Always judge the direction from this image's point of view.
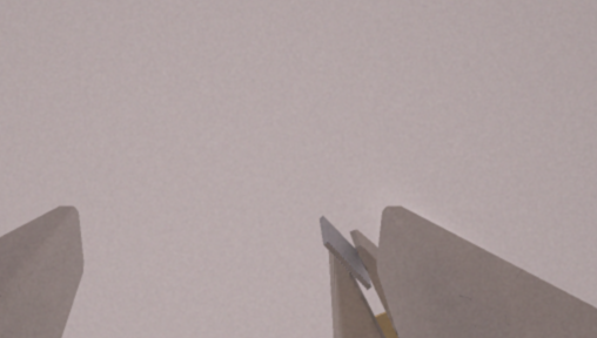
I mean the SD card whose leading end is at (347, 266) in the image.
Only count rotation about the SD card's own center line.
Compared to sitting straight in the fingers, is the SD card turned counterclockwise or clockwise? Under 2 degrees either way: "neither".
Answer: Counterclockwise
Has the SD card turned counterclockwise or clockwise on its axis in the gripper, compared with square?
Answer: Counterclockwise
